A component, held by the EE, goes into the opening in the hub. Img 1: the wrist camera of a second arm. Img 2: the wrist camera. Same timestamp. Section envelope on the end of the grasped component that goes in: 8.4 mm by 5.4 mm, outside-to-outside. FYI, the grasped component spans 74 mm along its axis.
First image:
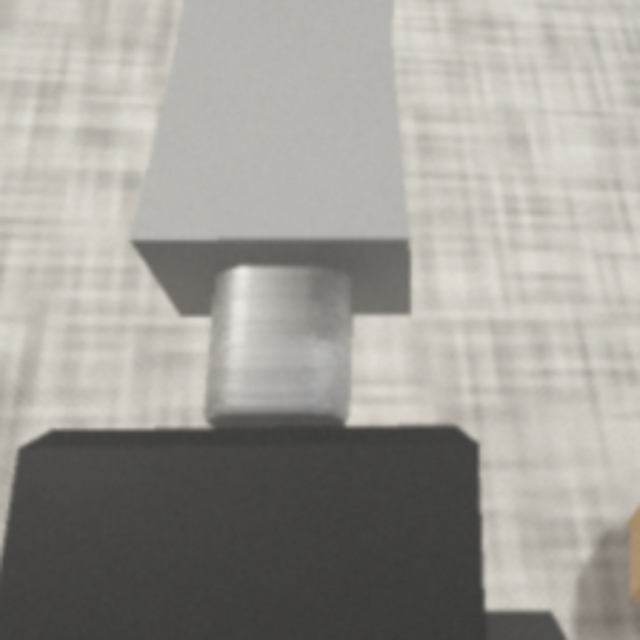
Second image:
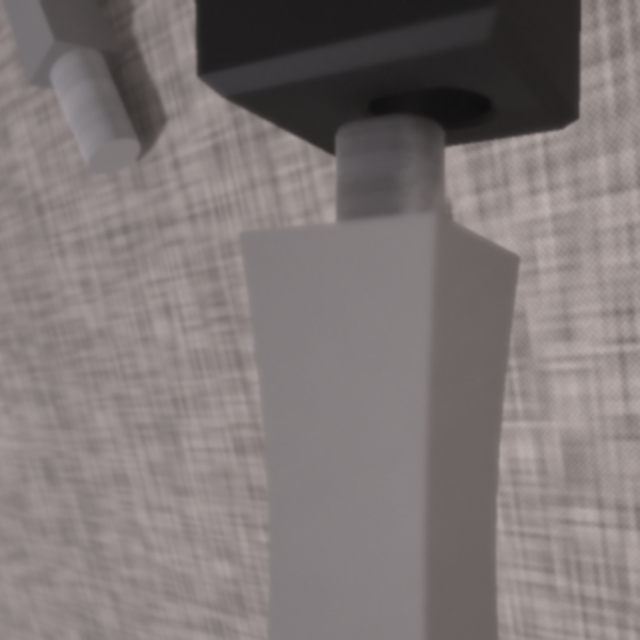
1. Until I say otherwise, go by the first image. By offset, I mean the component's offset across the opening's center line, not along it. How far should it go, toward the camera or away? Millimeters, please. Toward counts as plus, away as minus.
-1.8 mm

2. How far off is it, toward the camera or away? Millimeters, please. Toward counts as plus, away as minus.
+1.8 mm

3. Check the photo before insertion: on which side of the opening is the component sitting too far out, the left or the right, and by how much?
The right, 2.3 mm

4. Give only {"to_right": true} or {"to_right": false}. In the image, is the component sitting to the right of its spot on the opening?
{"to_right": true}
